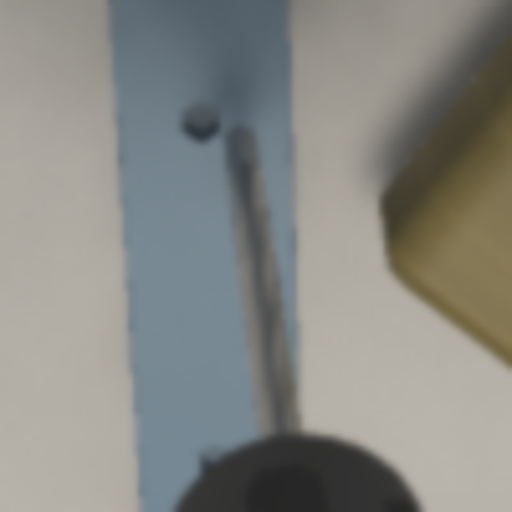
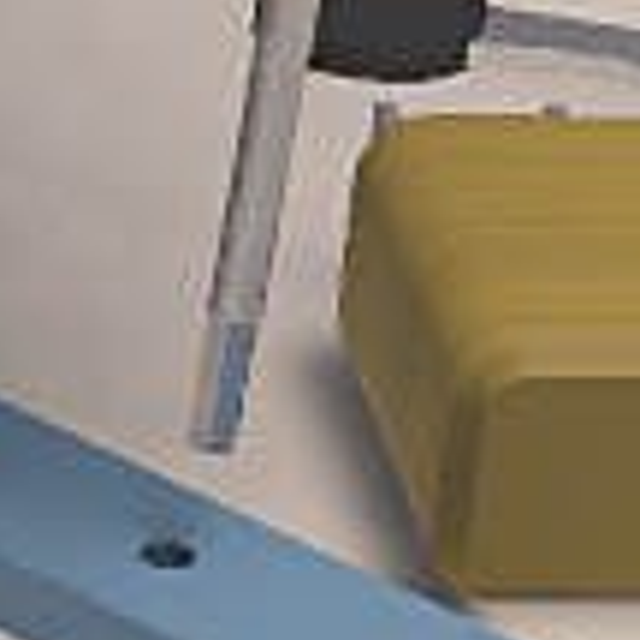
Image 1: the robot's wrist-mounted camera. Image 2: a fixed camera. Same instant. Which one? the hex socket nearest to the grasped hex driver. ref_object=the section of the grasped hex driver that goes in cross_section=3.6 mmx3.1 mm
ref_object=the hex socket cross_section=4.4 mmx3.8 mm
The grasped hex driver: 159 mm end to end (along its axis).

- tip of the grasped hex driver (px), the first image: [240, 141]
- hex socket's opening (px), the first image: [201, 122]
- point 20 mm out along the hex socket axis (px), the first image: [201, 189]
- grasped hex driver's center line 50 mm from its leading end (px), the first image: [271, 363]
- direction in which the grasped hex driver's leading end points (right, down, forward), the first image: [-0.09, -0.61, 0.79]
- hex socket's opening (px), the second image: [167, 555]
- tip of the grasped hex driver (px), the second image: [211, 444]
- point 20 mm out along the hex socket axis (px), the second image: [195, 283]
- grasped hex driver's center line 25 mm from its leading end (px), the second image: [272, 102]
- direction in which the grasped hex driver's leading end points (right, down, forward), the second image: [-0.09, 0.86, 0.51]
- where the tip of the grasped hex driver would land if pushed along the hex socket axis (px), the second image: [201, 537]
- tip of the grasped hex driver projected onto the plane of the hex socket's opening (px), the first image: [239, 118]
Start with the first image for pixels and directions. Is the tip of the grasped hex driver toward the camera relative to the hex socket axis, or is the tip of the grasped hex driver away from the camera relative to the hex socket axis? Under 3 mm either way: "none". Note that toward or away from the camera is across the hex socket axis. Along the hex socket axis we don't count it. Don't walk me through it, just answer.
none
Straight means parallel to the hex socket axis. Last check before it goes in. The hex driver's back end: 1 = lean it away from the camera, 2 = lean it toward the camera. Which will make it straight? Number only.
2
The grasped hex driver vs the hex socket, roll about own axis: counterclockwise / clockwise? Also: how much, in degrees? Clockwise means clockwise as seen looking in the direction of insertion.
Can't tell exactly from this view: somewhere between 13.0 deg clockwise and 19.0 deg counterclockwise. I'd look again from closer, or from another side.
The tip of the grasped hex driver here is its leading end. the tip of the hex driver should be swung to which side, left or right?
right
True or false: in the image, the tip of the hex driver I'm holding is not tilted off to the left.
False
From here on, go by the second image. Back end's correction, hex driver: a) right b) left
b
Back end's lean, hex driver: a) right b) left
a
